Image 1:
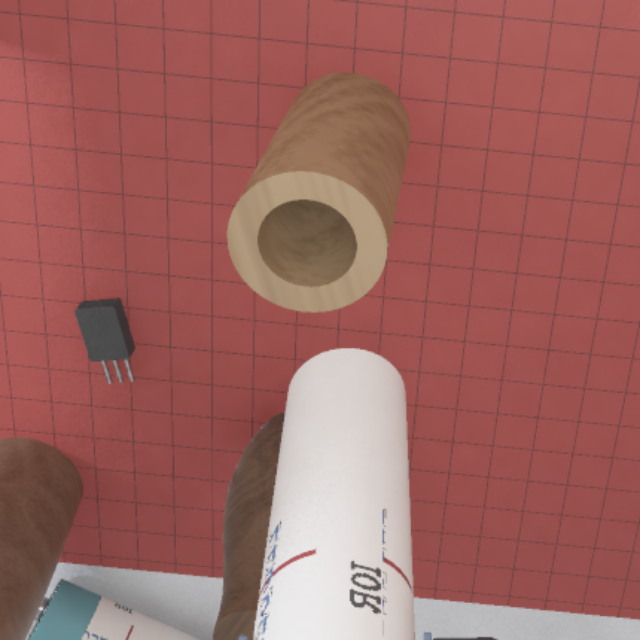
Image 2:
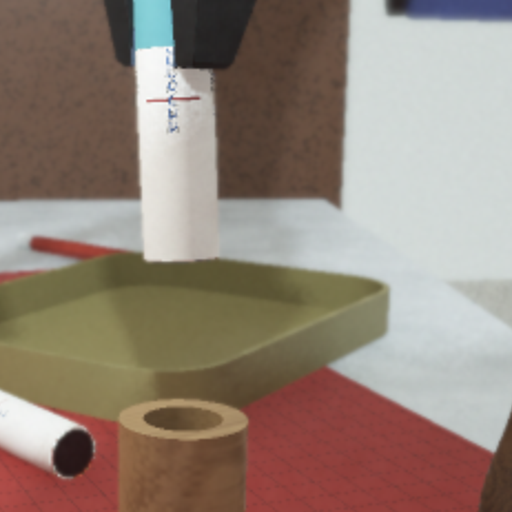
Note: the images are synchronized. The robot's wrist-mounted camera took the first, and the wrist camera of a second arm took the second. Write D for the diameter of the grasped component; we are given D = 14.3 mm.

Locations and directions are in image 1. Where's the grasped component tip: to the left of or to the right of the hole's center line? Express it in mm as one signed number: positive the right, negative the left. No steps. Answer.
10.9

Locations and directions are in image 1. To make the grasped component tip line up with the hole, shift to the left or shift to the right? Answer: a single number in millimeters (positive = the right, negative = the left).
-10.9

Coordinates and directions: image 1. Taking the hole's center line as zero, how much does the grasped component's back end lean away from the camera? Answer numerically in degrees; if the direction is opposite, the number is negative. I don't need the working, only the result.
-2

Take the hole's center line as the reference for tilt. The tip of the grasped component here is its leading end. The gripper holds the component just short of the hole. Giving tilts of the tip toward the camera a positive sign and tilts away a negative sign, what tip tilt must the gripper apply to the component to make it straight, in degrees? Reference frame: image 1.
+2°

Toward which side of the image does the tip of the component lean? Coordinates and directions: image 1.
Left

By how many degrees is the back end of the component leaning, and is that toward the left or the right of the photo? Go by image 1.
6°, toward the right.

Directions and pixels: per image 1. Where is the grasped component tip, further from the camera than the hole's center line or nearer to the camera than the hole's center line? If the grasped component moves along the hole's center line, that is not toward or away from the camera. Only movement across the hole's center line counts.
Further

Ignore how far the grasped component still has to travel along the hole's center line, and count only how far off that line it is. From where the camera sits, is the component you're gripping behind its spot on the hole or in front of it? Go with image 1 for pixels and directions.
Behind
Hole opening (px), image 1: [307, 244]
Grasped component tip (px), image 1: [347, 394]
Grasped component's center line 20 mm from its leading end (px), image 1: [340, 522]
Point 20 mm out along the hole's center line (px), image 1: [278, 322]
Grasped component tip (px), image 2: [181, 259]
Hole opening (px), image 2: [183, 418]
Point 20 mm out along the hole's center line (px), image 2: [184, 314]
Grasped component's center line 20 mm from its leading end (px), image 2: [177, 153]
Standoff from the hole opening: 28.2 mm
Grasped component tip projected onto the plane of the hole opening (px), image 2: [179, 401]
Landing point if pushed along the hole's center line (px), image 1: [374, 271]
